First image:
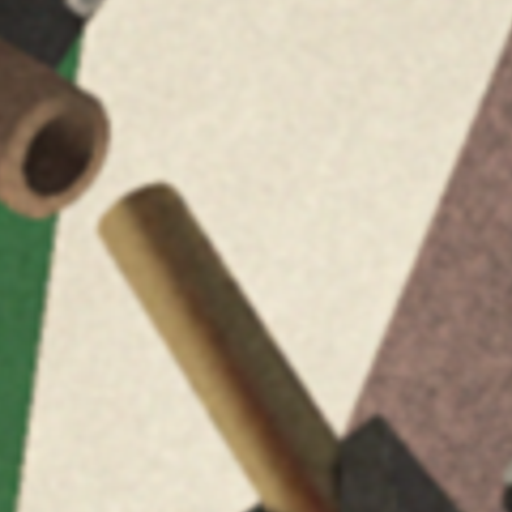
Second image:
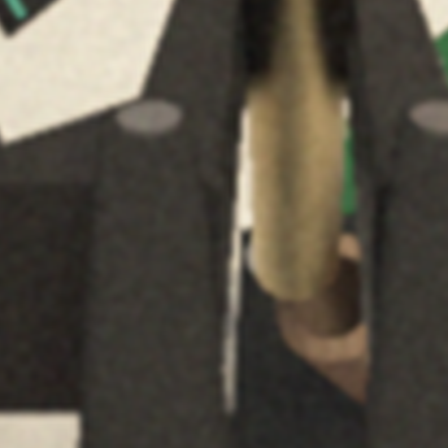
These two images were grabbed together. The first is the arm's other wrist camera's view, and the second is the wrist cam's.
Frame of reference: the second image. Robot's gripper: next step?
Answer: Swing the held pin's tail end 22° to the left and 6° toward the bottom of the picture, pivoting on its leading end. Shift the held pin 1 mm to the left. Then push it straight in.
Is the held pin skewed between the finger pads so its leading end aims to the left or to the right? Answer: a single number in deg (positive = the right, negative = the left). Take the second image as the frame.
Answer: 0
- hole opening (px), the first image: x=59, y=155
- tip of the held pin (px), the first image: x=138, y=213
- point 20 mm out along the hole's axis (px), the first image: x=174, y=227
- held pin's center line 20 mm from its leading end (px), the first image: x=224, y=349
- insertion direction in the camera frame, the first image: [-0.74, -0.46, 0.48]
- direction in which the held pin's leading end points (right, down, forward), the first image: [-0.52, -0.77, 0.36]
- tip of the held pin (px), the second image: x=296, y=259
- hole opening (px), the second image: x=333, y=296
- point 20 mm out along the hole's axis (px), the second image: x=274, y=242
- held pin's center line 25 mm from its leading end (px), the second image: x=296, y=152
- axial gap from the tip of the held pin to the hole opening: 15 mm
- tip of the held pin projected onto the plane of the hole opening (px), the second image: x=339, y=299
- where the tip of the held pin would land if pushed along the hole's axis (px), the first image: x=53, y=159
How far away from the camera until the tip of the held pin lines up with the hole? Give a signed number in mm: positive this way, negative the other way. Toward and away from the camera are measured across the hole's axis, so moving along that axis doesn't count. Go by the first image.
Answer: 0
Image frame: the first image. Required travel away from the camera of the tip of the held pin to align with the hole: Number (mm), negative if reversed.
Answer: 0
